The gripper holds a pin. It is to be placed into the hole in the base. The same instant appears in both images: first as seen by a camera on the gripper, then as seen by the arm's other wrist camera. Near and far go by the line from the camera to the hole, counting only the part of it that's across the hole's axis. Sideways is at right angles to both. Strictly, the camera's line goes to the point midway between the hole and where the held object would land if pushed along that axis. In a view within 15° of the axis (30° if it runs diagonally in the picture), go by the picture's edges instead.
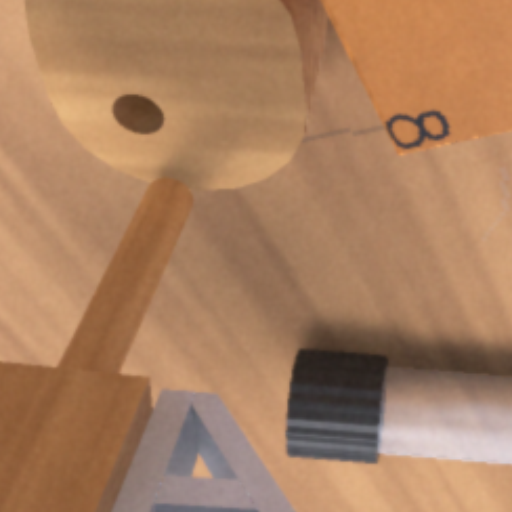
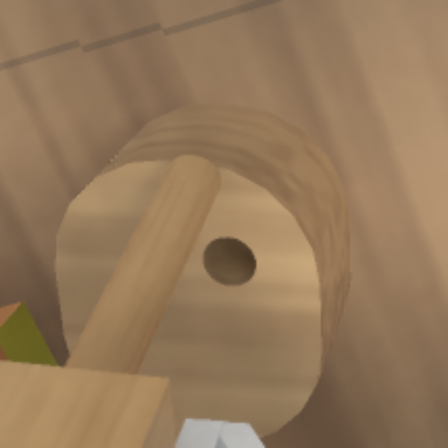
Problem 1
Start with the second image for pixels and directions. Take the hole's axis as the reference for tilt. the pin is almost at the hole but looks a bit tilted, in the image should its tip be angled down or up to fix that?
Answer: its tip should be angled down.

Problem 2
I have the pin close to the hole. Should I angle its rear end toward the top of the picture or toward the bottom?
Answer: Top

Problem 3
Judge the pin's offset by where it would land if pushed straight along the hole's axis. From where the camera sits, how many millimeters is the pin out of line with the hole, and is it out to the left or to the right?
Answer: 2 mm, to the left

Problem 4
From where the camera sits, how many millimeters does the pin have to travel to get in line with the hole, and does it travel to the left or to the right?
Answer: 2 mm, to the right

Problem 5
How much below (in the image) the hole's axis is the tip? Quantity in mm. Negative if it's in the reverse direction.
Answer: -9
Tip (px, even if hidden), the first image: (171, 195)
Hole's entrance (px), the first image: (138, 114)
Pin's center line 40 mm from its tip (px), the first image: (30, 494)
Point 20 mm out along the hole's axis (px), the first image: (80, 268)
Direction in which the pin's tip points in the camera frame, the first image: [0.04, -0.61, 0.79]
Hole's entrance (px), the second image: (229, 261)
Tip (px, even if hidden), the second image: (195, 175)
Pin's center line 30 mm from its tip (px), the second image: (83, 407)
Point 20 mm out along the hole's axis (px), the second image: (163, 369)
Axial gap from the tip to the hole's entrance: 2 mm
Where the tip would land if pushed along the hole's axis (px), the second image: (200, 168)
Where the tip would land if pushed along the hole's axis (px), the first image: (174, 183)

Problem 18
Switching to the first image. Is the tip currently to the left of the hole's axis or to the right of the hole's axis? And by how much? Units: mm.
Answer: Right, 5 mm
